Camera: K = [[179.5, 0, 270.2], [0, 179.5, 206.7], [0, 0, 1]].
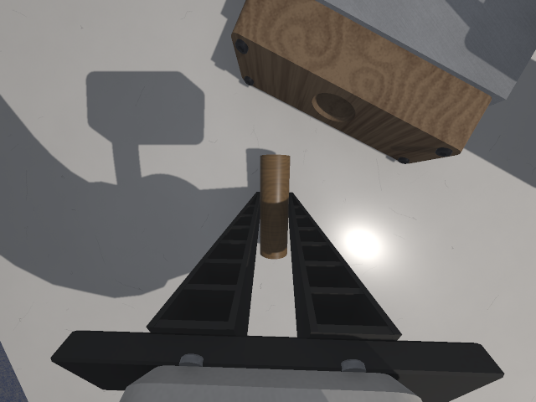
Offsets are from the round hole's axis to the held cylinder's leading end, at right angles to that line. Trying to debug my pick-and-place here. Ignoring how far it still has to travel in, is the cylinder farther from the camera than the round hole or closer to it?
Farther

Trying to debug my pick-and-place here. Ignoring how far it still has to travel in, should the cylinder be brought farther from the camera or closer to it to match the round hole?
Closer

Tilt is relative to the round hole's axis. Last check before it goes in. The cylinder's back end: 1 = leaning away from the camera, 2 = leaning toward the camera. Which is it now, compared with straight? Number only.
1

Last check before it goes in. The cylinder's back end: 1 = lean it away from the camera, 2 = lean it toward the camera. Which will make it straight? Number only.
2

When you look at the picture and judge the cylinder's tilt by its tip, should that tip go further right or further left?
The tip should go further right.

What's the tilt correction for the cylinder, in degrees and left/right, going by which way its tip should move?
25° right
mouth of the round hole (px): [332, 108]
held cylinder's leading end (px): [275, 156]
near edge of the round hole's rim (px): [339, 99]
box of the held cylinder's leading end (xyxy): [260, 154, 290, 157]
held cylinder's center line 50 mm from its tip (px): [273, 237]
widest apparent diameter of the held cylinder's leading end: 30 px
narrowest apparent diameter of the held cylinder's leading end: 3 px
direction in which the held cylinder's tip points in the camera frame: [0.01, -0.98, -0.19]
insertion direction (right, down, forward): [0.44, -0.89, -0.10]
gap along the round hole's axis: 36 mm
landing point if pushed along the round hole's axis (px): [302, 98]
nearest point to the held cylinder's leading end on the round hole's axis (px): [303, 168]
